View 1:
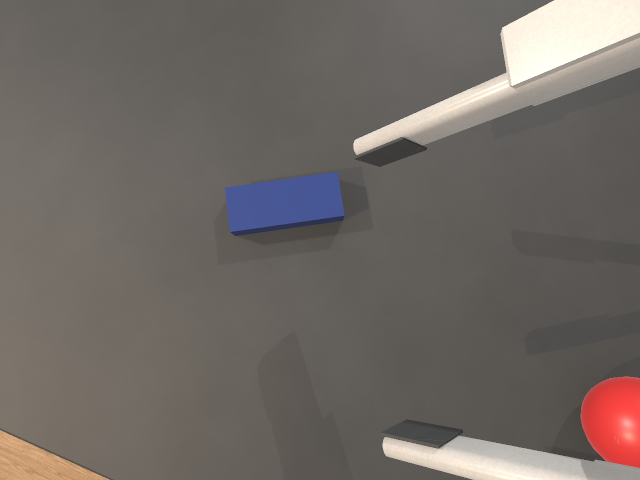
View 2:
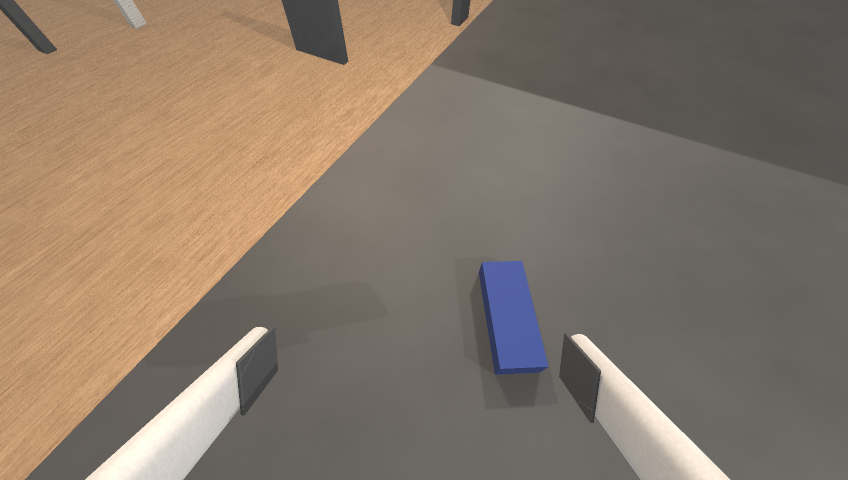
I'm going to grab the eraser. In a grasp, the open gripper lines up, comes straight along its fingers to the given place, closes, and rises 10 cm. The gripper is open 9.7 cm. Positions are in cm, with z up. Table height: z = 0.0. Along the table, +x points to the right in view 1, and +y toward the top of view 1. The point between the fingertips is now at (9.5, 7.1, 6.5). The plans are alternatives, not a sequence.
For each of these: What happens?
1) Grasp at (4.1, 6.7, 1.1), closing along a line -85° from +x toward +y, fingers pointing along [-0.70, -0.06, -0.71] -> A finger hits the eraser on the way in.
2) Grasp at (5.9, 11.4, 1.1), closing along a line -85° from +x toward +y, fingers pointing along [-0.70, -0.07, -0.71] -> It's held firmly, and lifts cleanly.
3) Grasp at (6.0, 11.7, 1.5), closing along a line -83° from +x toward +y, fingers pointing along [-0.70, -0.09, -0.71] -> It's held firmly, and lifts cleanly.
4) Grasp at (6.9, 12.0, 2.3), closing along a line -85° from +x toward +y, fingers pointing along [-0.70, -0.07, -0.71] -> The fingers miss it, and close on air.
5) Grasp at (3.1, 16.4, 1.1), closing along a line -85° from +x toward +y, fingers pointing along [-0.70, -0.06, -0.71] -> A finger hits the eraser on the way in.
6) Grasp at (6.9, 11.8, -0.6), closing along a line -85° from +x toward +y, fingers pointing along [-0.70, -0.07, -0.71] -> A finger hits the table on the way in.
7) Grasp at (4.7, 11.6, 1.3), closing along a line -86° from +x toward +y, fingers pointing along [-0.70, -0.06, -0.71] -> It's held firmly, and lifts cleanly.
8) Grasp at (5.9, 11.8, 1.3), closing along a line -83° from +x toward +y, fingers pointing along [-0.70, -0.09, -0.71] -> It's held firmly, and lifts cleanly.
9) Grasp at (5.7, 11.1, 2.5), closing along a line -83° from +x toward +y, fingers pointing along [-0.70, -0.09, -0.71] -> The fingers miss it, and close on air.
